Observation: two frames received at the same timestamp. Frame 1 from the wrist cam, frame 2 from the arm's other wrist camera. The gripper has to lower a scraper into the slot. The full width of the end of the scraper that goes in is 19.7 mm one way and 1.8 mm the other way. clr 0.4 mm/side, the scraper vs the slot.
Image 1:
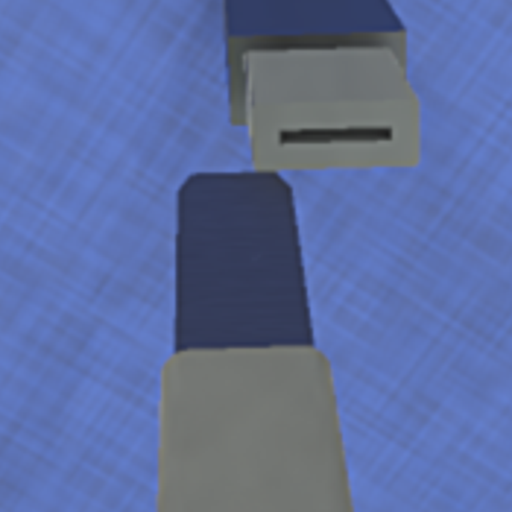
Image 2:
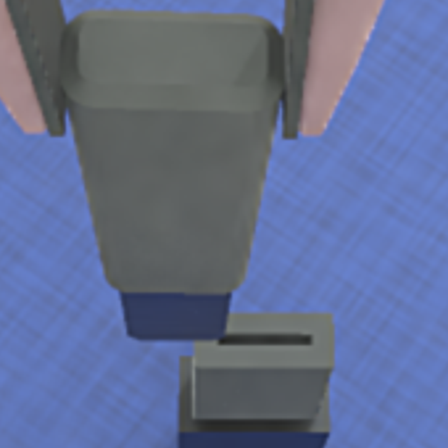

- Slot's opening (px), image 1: [336, 135]
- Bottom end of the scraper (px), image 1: [233, 174]
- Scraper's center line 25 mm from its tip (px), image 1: [237, 238]
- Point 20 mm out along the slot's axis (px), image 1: [346, 167]
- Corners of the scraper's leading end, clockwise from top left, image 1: [190, 173], [275, 170], [276, 175], [191, 178]
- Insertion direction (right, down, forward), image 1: [-0.03, -0.29, 0.96]
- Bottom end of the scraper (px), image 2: [176, 339]
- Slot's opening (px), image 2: [264, 339]
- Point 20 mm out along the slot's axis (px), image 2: [270, 309]
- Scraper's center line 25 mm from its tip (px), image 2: [176, 314]
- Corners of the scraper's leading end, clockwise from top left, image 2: [140, 336], [212, 337], [212, 341], [140, 341]
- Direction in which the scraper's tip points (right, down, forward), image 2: [-0.11, 0.28, 0.95]
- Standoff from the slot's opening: 10.6 mm
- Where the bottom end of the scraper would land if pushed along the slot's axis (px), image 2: [176, 354]
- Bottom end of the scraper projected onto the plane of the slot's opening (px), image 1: [232, 157]
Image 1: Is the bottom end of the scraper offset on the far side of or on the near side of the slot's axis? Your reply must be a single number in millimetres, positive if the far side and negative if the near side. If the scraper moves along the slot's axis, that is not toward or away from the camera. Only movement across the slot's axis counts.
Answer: +0.3
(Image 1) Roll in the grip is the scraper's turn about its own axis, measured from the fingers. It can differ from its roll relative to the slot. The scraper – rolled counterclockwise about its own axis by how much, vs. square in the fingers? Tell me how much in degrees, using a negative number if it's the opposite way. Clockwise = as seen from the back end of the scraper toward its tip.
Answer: 0
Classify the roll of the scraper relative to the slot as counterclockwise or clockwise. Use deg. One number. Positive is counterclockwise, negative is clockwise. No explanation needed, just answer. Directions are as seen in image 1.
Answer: 0
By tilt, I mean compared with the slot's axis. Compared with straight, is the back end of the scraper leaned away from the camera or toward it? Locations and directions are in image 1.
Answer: Away from the camera
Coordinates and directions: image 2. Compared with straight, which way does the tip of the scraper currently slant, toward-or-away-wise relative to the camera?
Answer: Away from the camera
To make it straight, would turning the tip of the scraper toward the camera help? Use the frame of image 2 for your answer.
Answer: Yes
